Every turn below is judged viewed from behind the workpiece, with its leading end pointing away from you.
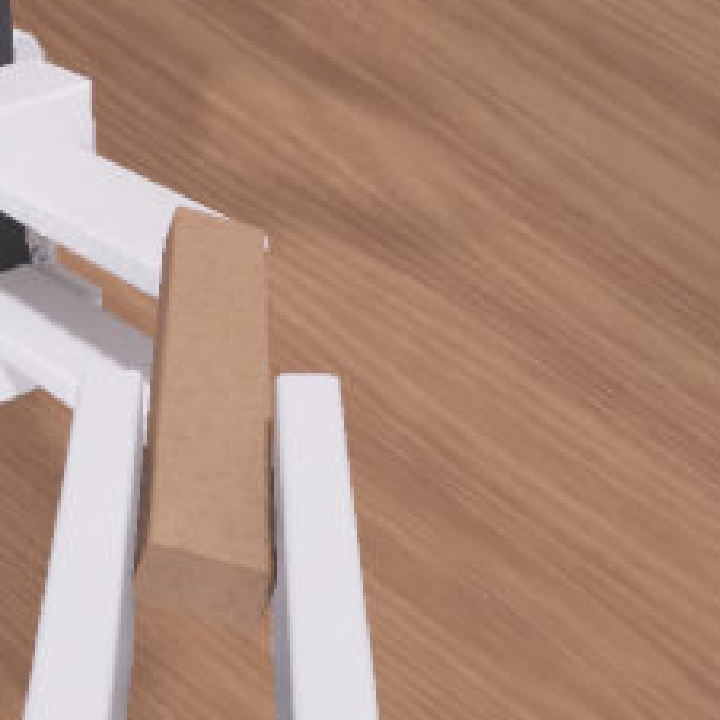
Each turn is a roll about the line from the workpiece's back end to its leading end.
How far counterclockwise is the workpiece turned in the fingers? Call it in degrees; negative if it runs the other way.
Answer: -17

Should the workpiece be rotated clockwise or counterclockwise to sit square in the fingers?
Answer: Counterclockwise
